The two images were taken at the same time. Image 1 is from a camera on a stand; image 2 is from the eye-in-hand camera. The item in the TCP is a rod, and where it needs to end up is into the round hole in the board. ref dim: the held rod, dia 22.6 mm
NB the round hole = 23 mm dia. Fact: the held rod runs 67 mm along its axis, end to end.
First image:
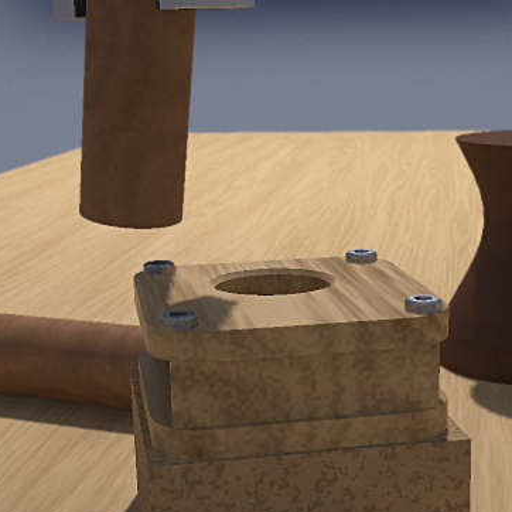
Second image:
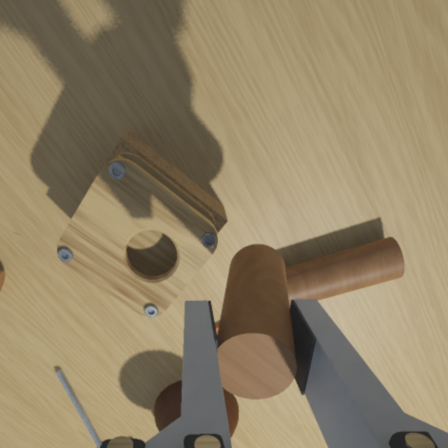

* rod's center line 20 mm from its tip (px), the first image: [135, 124]
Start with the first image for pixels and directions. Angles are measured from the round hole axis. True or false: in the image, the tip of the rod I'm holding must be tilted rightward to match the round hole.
True
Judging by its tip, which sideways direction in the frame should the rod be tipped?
Right
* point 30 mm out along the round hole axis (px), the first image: [268, 126]
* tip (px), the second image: [256, 270]
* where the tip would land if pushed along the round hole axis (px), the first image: [133, 253]
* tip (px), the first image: [131, 214]
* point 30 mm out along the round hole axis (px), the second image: [143, 286]
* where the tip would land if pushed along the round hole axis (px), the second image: [253, 262]
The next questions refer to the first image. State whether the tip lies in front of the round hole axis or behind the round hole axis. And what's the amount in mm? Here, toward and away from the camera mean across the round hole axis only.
34.5 mm behind
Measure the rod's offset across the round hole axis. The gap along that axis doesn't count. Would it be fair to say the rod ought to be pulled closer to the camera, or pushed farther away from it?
pulled
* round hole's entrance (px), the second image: [151, 256]
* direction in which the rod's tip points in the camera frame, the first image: [-0.10, 0.93, 0.35]
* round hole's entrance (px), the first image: [272, 281]
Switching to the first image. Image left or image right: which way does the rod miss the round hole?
Image left
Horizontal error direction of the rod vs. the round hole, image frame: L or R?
L
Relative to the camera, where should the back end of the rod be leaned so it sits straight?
Away from the camera
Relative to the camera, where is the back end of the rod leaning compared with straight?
Toward the camera
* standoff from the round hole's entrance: 8.8 mm
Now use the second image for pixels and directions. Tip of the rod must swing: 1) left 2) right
1
